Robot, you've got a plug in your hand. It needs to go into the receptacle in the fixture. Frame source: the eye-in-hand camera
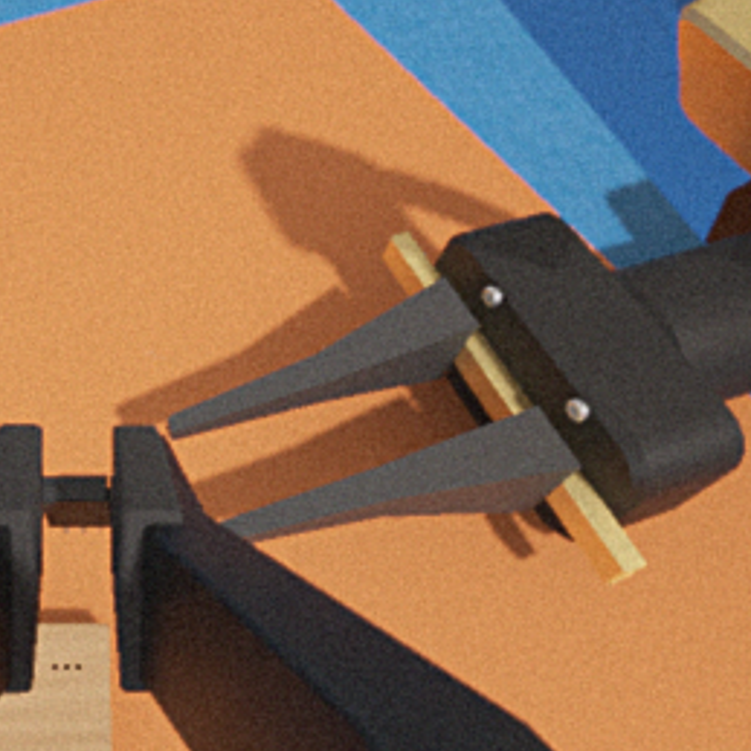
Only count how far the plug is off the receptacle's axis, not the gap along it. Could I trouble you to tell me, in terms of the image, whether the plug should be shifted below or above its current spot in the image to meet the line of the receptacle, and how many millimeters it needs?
Below, 2.6 mm
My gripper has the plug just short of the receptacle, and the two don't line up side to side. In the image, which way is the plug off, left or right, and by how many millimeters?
Right, 2.0 mm
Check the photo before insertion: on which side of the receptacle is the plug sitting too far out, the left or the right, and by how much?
The right, 2.0 mm
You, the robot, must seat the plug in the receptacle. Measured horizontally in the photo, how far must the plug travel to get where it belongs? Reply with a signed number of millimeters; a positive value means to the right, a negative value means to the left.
-2.0 mm
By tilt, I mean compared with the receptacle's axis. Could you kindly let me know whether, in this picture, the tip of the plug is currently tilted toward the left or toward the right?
The tip is tilted toward the right.
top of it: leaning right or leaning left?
left
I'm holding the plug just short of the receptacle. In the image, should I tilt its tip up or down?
Down
